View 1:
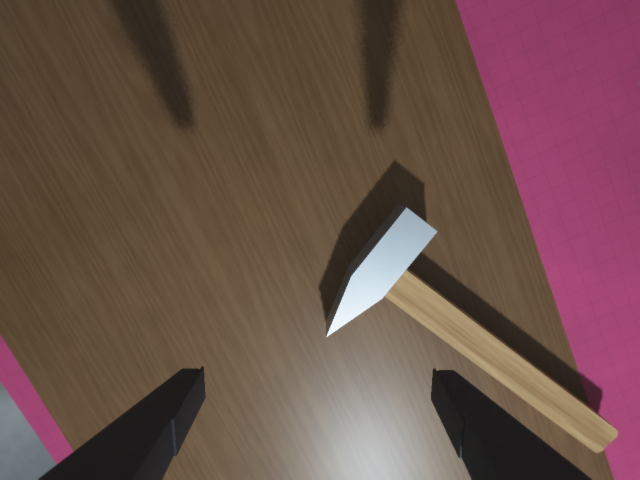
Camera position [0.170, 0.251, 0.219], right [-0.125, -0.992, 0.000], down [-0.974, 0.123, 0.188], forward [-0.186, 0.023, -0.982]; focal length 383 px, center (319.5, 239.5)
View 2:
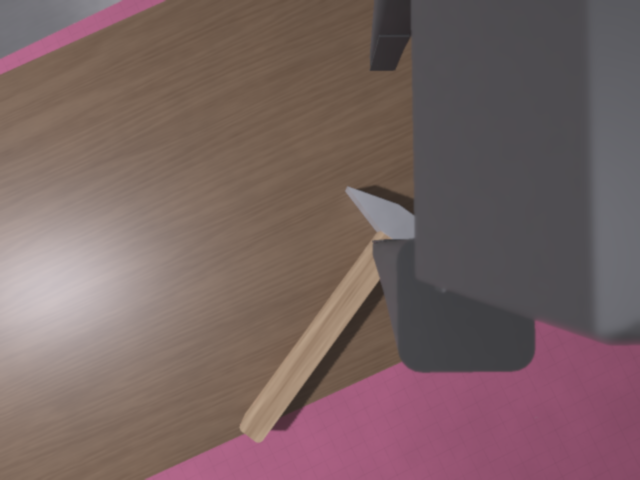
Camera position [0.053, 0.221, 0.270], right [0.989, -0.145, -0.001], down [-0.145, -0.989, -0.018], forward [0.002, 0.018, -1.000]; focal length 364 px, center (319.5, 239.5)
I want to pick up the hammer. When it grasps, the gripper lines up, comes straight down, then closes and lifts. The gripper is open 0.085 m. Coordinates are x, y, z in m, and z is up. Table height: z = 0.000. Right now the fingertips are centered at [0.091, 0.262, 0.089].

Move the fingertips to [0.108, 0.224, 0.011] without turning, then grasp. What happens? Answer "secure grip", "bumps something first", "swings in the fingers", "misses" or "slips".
secure grip

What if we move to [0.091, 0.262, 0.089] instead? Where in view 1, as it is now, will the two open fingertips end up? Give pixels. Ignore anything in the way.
[203, 382] and [430, 383]
